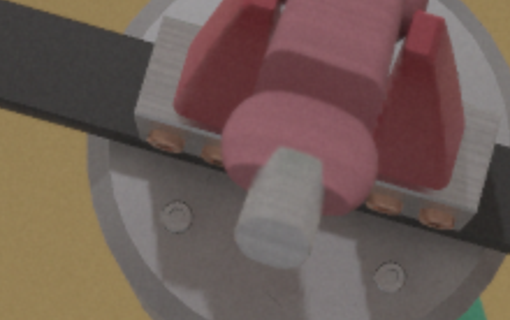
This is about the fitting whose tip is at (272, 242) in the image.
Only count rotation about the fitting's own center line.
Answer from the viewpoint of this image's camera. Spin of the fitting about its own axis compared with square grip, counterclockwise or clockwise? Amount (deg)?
3 degrees clockwise
